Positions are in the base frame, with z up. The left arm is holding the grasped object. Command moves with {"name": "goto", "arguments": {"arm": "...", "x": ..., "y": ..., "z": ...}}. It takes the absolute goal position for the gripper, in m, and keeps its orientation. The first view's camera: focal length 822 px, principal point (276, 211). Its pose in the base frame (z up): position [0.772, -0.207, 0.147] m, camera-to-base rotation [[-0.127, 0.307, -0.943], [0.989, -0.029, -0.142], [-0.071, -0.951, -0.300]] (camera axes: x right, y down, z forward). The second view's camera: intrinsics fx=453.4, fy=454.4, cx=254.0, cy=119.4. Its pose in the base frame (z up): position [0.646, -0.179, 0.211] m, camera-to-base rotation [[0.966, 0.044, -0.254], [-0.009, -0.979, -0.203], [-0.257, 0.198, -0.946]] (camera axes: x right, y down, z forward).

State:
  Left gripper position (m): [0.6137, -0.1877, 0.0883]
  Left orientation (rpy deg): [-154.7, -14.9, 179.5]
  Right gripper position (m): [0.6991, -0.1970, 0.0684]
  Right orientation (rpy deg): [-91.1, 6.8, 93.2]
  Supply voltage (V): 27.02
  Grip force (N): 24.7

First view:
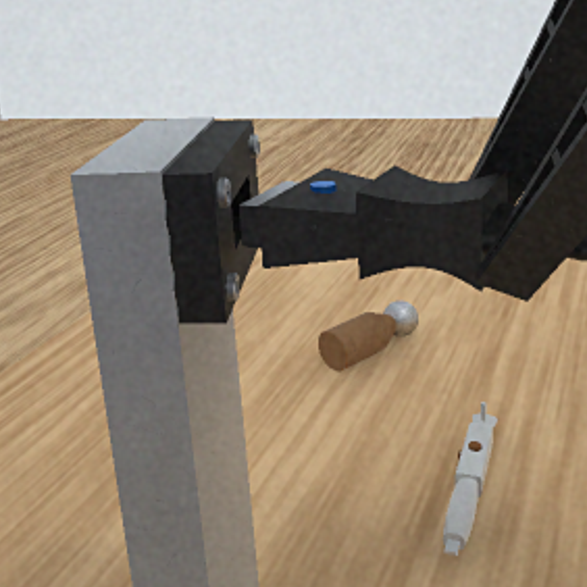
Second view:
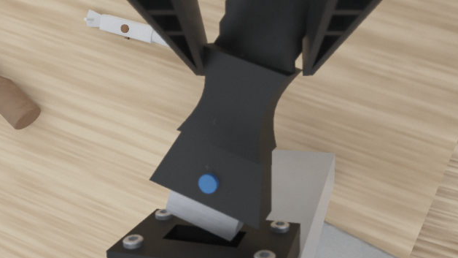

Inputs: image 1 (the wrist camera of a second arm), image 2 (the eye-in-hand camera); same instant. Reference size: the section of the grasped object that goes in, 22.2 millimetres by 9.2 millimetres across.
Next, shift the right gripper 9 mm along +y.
{"name": "goto", "arguments": {"arm": "right", "x": 0.6991, "y": -0.1880, "z": 0.0684}}
